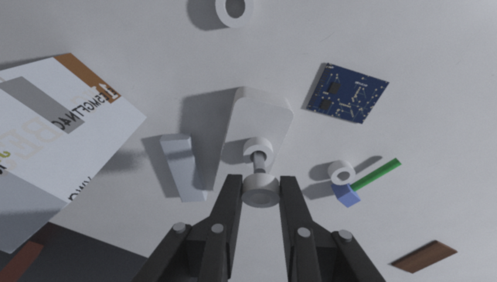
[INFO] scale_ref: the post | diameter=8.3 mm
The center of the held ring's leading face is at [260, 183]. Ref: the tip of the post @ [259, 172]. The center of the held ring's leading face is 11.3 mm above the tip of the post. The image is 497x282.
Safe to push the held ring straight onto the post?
No. Swing the held ring's rear end 5° right and 12° closer to the camera, pivoting on its leading end. Then push it straight on.
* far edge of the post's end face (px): [260, 177]
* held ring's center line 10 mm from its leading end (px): [260, 197]
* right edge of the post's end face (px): [265, 172]
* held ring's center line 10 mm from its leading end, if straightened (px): [261, 195]
